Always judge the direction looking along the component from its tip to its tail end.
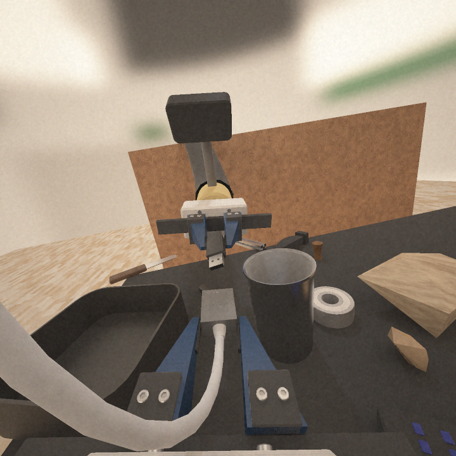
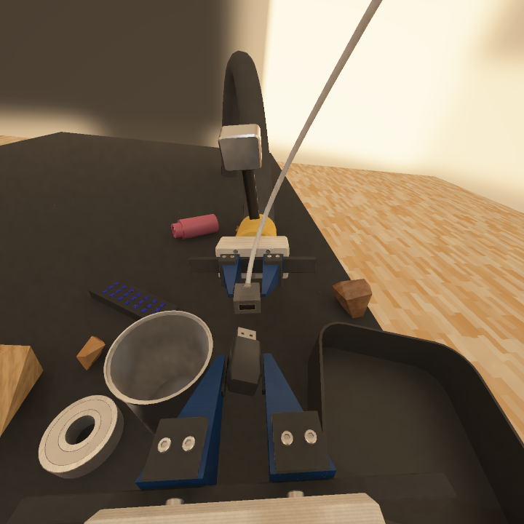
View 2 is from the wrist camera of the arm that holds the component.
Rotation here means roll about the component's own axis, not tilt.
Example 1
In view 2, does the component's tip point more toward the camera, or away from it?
away

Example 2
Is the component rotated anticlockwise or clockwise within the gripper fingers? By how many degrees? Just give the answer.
19 deg anticlockwise

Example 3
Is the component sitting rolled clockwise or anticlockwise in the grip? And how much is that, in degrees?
19 deg anticlockwise
